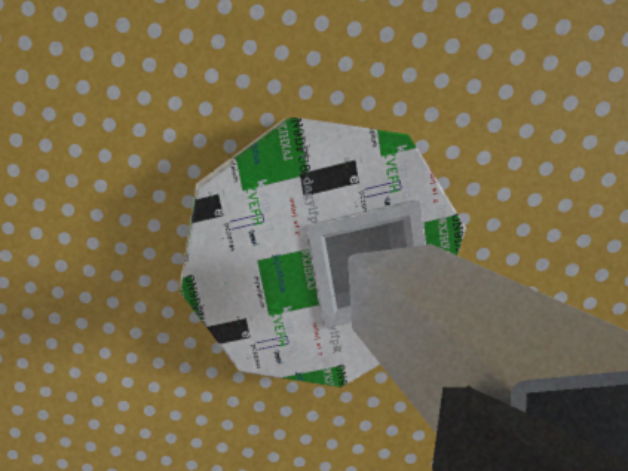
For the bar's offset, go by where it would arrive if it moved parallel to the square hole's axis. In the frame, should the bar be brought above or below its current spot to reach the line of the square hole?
Above

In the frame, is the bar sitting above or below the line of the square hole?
Below

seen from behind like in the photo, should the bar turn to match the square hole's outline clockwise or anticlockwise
anticlockwise

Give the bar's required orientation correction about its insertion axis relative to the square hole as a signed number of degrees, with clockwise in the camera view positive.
-5°

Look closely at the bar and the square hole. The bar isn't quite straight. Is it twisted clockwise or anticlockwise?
clockwise

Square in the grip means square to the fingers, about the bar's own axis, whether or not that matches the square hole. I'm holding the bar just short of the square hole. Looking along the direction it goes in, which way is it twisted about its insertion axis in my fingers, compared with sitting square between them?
Counterclockwise

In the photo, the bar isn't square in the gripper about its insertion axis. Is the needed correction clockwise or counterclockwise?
Clockwise

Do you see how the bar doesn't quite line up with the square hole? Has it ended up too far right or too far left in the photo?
It's ended up too far left.

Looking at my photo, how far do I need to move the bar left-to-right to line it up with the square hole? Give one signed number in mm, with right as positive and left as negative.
+2 mm

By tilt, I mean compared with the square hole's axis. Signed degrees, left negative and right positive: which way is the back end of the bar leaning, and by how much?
-2°

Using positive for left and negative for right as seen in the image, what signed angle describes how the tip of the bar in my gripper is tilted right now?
-2°

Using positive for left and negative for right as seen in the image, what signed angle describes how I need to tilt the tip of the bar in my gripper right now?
2°
